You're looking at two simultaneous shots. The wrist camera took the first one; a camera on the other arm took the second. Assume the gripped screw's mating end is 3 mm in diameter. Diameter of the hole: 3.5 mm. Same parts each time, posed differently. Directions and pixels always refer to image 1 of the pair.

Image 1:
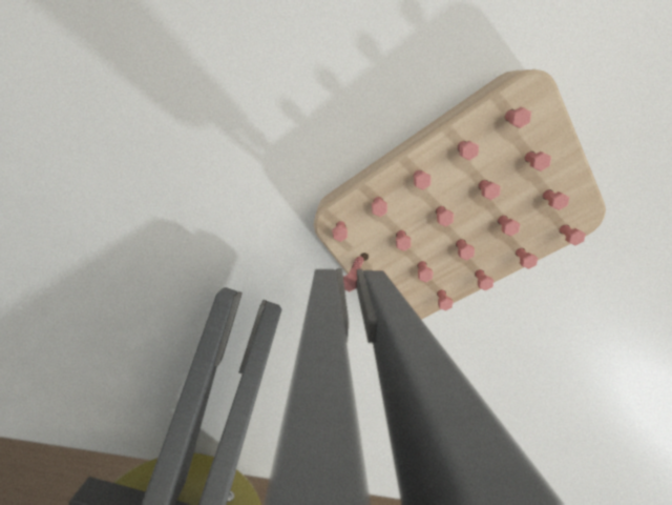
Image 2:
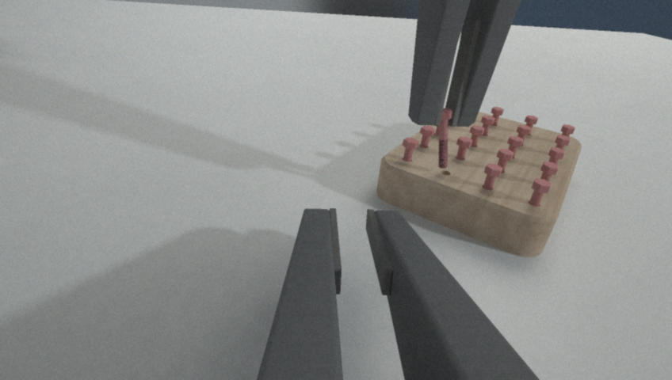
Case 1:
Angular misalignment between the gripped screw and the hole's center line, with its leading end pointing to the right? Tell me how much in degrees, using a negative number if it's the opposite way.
10

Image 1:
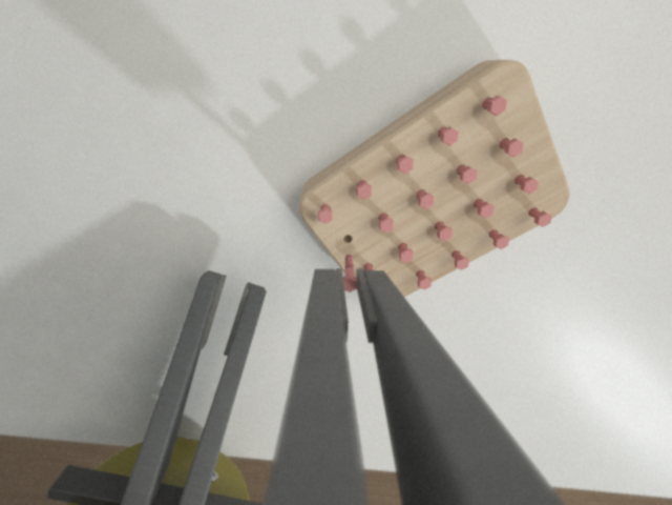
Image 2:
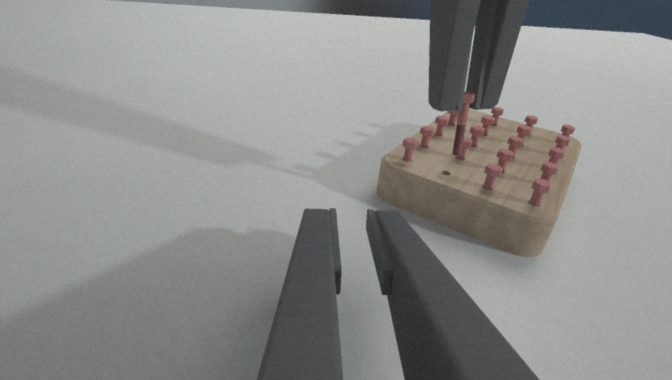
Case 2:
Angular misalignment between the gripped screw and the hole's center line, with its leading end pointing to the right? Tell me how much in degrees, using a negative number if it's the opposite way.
2
